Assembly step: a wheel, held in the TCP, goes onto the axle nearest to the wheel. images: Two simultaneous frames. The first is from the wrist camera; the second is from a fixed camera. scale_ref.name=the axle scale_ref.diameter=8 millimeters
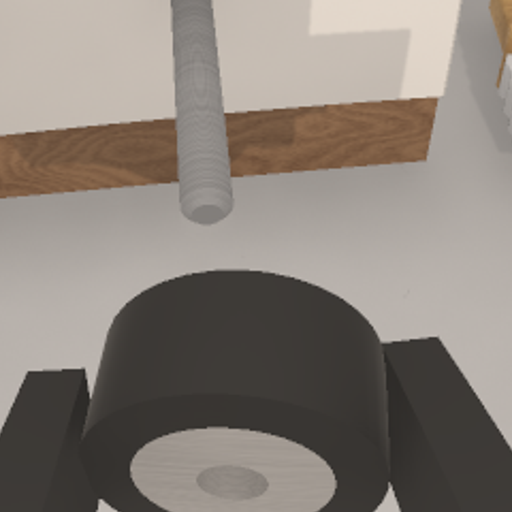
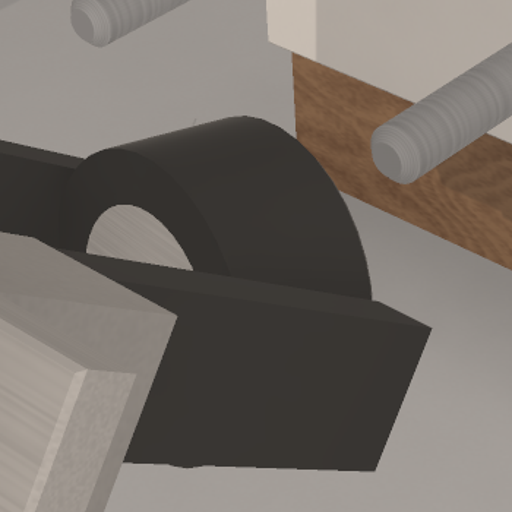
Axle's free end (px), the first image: (207, 214)
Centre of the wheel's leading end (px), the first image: (244, 363)
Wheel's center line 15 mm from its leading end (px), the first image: (234, 460)
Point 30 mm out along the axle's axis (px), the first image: (220, 399)
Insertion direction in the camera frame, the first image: [-0.04, -0.77, 0.64]
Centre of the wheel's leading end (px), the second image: (273, 269)
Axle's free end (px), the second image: (386, 160)
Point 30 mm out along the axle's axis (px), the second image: (216, 271)
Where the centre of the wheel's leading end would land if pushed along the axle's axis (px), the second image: (408, 180)
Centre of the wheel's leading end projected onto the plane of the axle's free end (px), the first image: (231, 219)
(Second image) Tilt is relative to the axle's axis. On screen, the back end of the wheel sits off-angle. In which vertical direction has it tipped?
Up
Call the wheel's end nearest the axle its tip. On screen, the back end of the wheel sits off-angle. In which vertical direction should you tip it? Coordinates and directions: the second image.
Down
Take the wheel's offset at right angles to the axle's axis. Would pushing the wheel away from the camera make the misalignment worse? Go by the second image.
No
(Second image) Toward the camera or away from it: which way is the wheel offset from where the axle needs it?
Toward
